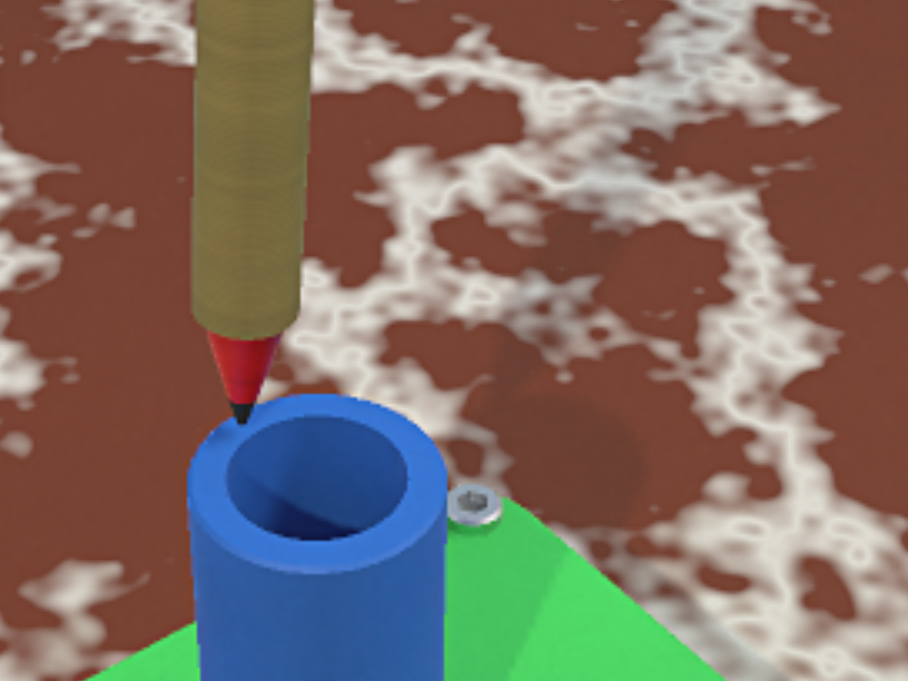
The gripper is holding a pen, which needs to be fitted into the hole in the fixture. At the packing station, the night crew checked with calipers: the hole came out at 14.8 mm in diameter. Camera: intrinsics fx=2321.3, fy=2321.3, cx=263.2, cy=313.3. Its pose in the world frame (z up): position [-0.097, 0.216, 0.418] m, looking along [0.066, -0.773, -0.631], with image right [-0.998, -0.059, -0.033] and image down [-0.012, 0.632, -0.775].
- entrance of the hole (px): [316, 476]
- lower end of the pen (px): [241, 422]
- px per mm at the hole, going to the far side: 8.5
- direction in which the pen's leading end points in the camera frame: [-0.03, 0.79, 0.61]
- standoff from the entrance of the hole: 1.3 mm
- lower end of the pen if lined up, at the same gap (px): [316, 464]
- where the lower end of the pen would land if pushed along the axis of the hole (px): [242, 433]
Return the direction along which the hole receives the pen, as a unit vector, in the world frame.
[0.00, 0.00, -1.00]
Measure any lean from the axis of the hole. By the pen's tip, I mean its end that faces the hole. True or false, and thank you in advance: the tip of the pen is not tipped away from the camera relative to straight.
True
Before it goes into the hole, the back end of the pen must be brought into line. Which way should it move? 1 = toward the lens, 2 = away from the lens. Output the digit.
1
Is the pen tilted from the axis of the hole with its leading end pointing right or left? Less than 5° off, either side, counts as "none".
none
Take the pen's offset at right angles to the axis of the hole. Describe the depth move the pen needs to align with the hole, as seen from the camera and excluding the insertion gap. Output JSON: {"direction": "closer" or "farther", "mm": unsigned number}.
{"direction": "closer", "mm": 5.4}
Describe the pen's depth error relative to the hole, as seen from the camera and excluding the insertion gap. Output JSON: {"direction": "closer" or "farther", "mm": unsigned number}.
{"direction": "farther", "mm": 5.4}
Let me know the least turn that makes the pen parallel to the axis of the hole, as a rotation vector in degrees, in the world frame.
[-2, 4, 0]
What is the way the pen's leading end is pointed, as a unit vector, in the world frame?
[0.06, 0.03, -1.00]
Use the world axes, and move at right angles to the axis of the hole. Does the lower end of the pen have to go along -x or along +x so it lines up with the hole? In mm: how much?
-x, 6.3 mm
